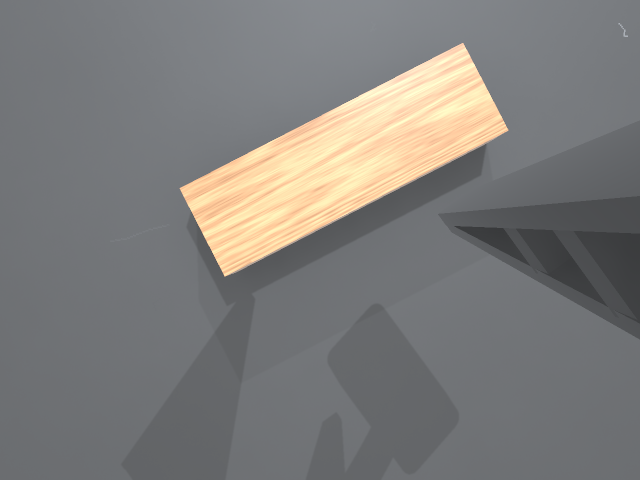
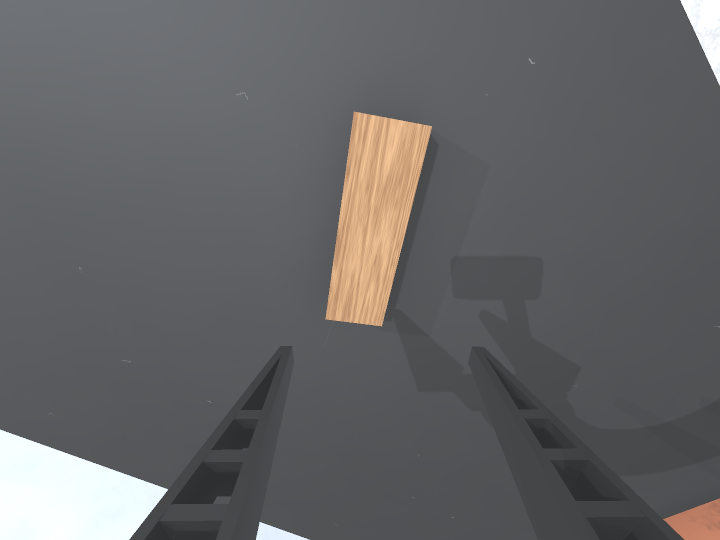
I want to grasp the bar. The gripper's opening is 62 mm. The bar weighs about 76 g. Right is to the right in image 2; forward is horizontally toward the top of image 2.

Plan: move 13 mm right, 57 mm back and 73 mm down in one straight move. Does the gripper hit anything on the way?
No.
